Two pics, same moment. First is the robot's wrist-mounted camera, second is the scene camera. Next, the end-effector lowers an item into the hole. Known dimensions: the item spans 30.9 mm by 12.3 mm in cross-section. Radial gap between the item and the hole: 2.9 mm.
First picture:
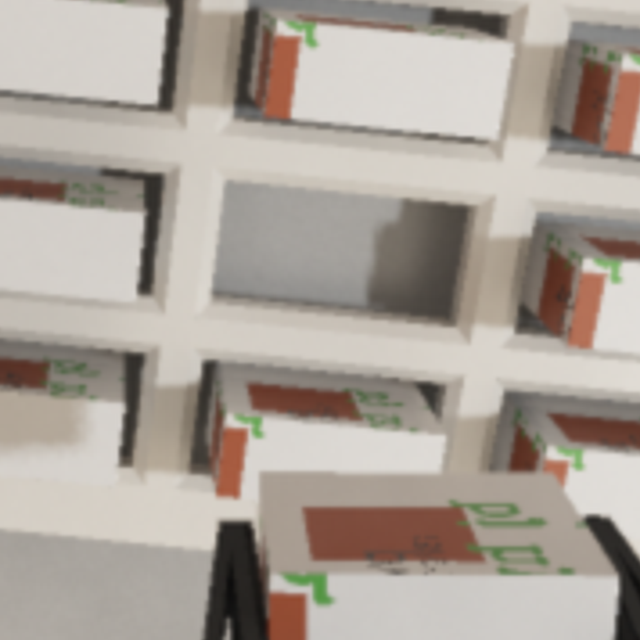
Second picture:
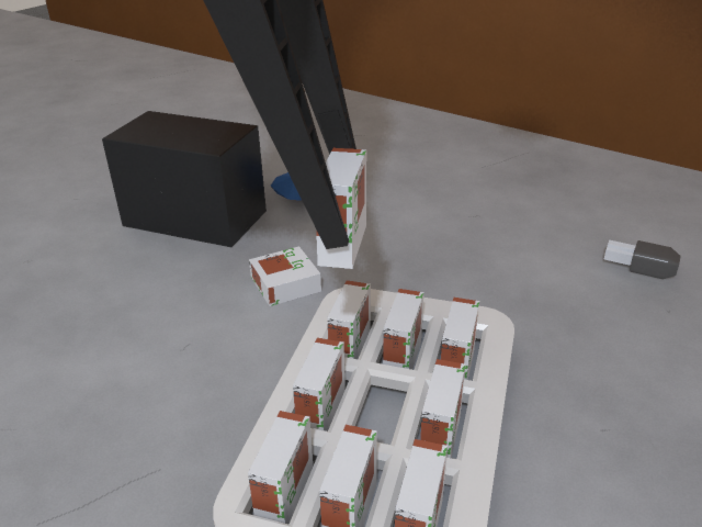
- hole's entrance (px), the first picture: [343, 257]
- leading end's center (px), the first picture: [402, 526]
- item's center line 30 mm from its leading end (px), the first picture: [437, 632]
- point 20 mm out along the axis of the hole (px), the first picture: [360, 284]
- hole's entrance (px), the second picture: [380, 404]
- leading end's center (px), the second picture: [343, 245]
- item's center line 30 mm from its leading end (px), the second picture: [342, 169]
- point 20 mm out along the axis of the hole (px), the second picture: [380, 369]
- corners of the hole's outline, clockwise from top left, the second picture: [370, 372], [410, 379], [390, 441], [347, 432]
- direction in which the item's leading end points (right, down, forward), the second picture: [0.01, 0.85, 0.53]
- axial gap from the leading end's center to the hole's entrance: 77.5 mm
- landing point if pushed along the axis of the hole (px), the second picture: [347, 397]
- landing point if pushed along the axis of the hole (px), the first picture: [327, 356]
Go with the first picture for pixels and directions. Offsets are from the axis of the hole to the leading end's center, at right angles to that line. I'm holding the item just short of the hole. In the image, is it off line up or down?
down
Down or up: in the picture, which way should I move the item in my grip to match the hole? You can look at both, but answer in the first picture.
up
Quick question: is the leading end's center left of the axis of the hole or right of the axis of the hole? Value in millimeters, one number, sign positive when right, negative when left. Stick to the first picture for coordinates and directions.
-1.7
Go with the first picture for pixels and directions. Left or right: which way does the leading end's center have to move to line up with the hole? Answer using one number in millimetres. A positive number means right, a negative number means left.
1.7
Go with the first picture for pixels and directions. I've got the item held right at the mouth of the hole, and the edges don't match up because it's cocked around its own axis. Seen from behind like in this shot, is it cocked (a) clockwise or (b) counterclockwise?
b
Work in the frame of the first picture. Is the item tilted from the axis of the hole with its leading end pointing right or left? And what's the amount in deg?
right, 2°
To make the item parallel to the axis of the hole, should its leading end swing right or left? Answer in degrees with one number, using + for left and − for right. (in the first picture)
2
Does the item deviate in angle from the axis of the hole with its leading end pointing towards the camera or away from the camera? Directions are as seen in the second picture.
towards
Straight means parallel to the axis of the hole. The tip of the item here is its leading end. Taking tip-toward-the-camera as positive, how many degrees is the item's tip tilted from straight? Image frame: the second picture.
2 degrees
